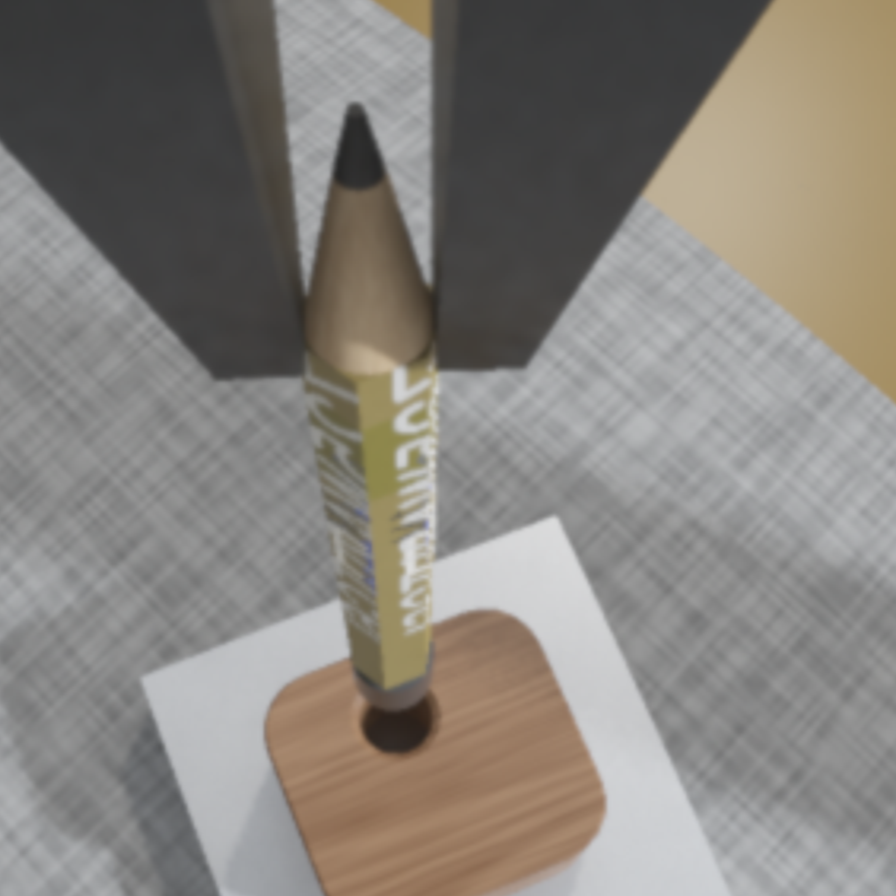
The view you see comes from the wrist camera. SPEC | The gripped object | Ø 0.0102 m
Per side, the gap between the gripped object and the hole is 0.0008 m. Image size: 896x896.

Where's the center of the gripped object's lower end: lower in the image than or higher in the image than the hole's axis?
lower

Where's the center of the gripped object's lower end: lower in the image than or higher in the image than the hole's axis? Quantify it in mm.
lower, 4 mm
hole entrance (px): [395, 716]
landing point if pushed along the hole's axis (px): [397, 741]
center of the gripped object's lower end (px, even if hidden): [393, 673]
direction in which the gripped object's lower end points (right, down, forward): [0.00, 0.27, 0.96]
